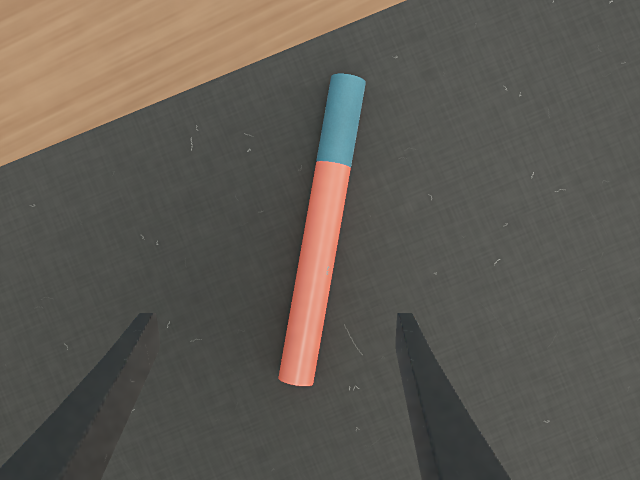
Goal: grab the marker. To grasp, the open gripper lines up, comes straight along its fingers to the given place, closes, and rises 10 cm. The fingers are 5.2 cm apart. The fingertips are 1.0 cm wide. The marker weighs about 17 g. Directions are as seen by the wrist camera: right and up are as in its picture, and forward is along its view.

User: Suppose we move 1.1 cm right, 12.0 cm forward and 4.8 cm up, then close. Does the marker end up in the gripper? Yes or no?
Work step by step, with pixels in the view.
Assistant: Open fingertips: (264, 174) and (383, 174)
Their height above the table: 2.1 cm
Way in: clear.
Between the pads: nothing. They close 0.4 cm short of it.
Answer: No

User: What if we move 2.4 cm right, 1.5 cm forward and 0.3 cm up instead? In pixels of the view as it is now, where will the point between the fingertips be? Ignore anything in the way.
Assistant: (379, 307)

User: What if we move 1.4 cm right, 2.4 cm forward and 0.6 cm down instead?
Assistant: (335, 336)

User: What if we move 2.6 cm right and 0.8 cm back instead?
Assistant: (399, 334)

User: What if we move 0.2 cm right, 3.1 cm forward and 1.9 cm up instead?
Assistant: (294, 241)
